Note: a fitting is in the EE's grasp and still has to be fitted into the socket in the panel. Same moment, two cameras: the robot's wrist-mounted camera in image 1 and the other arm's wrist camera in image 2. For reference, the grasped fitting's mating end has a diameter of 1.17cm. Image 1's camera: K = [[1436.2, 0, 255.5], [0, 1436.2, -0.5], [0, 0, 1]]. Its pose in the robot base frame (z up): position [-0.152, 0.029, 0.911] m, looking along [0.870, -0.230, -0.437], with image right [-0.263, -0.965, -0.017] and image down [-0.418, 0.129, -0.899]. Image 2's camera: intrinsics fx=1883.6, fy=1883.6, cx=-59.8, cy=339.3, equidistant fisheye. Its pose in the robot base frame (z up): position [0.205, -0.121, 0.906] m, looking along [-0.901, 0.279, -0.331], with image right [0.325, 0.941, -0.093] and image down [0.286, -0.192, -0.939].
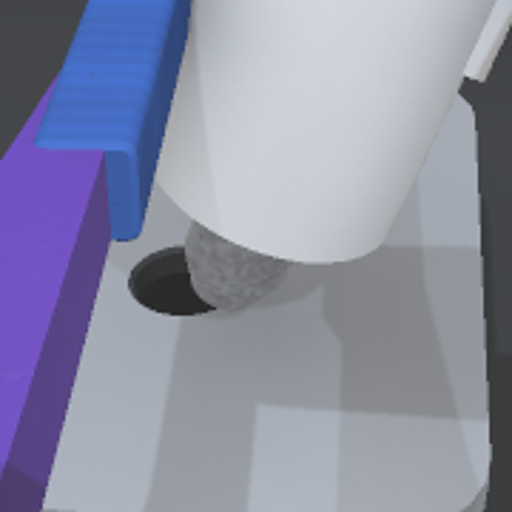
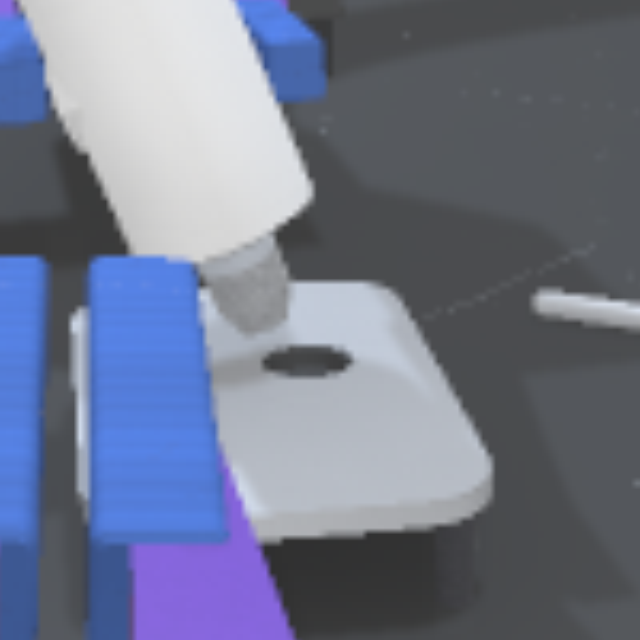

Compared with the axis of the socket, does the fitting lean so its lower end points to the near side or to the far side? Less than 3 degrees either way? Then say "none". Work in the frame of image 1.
far side
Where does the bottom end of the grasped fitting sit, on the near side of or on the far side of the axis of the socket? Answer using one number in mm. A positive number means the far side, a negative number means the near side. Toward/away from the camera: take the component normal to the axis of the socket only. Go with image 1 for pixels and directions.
-7.2
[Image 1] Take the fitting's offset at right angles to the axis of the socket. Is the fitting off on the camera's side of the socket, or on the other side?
the camera's side
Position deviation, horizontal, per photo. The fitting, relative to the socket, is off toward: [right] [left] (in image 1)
Right
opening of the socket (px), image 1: (185, 279)
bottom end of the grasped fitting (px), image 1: (223, 287)
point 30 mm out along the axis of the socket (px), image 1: (175, 49)
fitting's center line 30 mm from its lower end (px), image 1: (314, 66)
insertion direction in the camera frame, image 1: [0.02, 0.90, 0.44]
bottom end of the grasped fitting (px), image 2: (265, 322)
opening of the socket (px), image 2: (308, 360)
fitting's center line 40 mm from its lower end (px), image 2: (159, 76)
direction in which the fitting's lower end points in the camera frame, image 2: [0.42, 0.87, 0.27]
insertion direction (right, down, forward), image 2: [0.09, 0.94, 0.33]
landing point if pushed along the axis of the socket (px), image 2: (266, 348)
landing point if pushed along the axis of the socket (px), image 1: (224, 316)
